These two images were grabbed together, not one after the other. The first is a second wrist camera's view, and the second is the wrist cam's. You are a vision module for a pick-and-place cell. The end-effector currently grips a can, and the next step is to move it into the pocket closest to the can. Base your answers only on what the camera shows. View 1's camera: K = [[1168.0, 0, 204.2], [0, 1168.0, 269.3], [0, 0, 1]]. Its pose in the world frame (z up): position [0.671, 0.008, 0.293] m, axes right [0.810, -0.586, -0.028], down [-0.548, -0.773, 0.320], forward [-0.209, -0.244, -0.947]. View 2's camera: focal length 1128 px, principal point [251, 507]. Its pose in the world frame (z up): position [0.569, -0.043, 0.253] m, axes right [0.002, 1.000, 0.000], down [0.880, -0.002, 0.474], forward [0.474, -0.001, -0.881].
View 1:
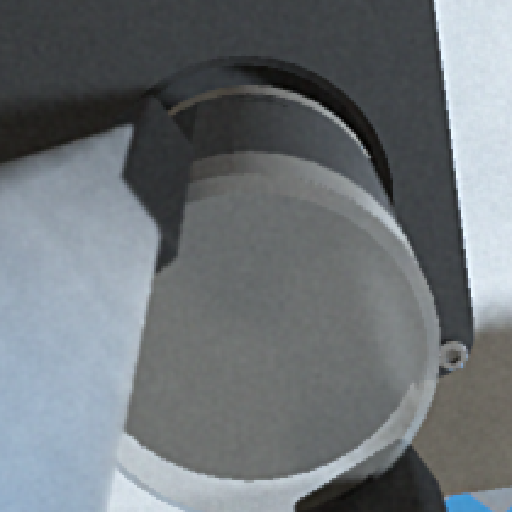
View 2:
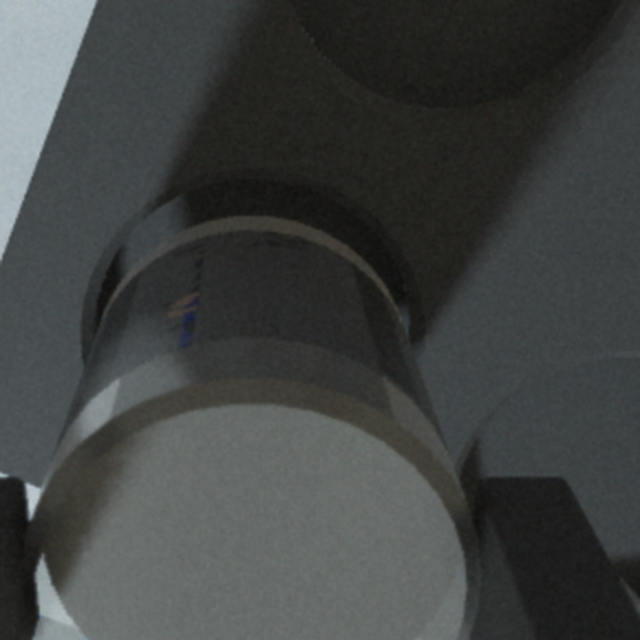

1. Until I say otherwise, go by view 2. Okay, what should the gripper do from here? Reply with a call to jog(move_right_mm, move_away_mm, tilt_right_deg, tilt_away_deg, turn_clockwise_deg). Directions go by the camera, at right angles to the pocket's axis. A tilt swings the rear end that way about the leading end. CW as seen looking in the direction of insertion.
jog(0.2, -0.7, 0, 0, 0)
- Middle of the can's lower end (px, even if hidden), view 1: [247, 217]
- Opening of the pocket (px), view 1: [243, 205]
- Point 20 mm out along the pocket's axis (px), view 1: [243, 234]
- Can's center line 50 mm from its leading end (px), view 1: [249, 309]
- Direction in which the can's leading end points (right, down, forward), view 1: [0.03, -0.32, 0.95]
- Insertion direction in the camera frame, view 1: [0.03, -0.32, 0.95]
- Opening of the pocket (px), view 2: [252, 344]
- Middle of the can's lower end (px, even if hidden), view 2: [251, 368]
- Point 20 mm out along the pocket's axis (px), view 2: [252, 389]
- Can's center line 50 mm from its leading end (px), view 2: [251, 514]
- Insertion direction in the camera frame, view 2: [0.00, -0.47, 0.88]
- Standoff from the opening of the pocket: 9.1 mm
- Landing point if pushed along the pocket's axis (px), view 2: [251, 348]
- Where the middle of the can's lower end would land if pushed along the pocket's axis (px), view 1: [247, 204]
